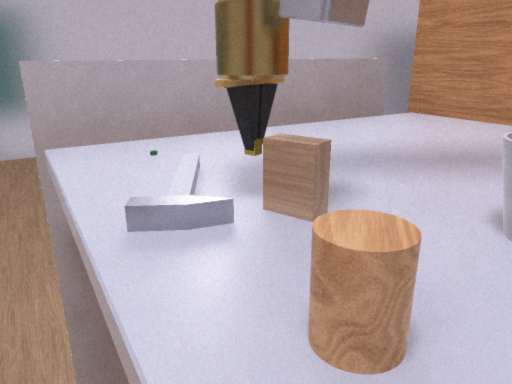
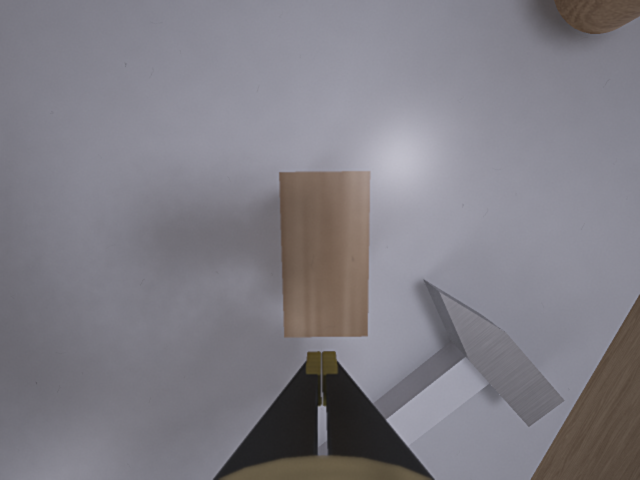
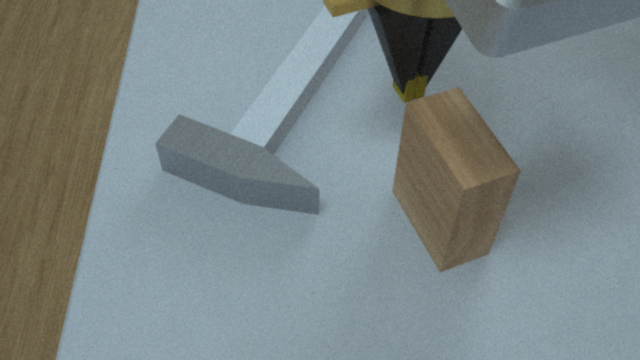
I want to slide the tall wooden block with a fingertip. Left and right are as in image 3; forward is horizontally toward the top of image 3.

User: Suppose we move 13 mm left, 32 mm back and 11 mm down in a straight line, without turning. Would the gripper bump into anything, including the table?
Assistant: Yes.
